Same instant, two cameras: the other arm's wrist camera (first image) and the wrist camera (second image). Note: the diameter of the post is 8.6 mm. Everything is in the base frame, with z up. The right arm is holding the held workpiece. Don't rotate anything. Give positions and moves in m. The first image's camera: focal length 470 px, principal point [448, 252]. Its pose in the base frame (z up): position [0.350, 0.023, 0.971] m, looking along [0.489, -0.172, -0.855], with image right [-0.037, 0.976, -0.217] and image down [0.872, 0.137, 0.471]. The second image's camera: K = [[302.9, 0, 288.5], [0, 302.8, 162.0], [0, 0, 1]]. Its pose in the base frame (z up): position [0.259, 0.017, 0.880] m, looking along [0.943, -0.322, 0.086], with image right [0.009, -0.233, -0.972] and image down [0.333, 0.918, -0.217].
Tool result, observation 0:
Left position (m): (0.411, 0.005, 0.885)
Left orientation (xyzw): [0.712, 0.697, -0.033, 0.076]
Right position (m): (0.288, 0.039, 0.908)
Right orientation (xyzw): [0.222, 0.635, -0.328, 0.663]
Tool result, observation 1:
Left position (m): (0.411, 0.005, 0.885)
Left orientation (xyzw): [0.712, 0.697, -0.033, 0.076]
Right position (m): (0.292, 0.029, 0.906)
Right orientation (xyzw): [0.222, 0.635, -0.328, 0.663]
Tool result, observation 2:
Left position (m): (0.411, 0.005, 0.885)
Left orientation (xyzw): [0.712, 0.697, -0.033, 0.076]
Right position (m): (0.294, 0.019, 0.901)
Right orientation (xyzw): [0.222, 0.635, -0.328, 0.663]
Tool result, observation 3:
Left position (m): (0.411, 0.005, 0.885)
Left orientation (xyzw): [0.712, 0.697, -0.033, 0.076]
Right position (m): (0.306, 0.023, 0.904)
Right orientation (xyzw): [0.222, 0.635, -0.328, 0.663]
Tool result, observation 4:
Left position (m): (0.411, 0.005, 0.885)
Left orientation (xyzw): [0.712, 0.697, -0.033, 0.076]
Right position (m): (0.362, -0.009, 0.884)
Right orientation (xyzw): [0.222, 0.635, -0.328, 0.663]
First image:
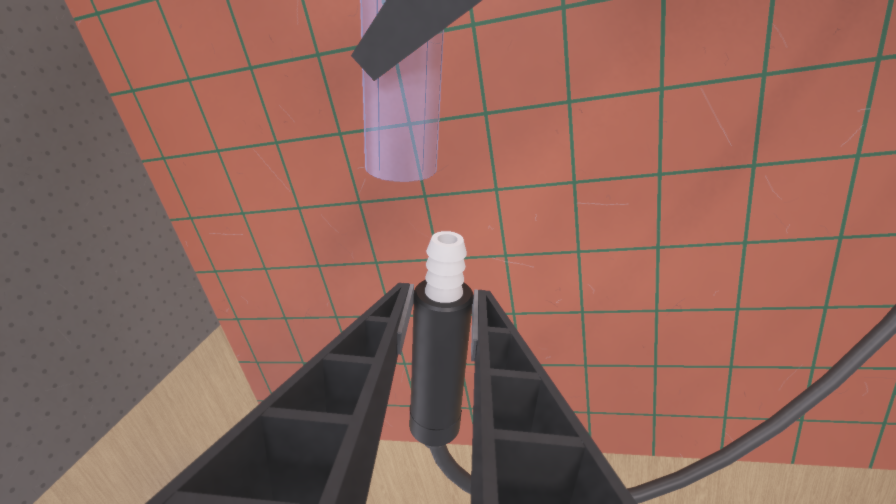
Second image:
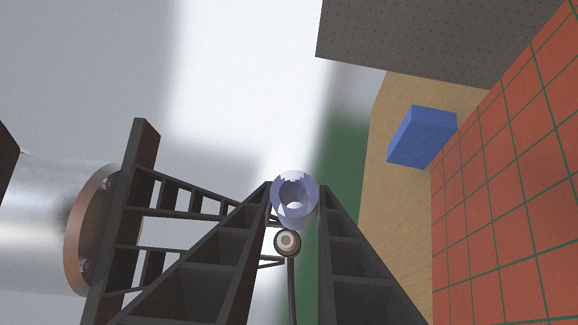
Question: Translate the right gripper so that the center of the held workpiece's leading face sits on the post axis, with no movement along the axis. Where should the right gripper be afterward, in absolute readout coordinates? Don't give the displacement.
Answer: (0.362, 0.002, 0.886)
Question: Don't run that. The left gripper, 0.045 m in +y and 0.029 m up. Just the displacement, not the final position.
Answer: (0.000, 0.045, 0.029)
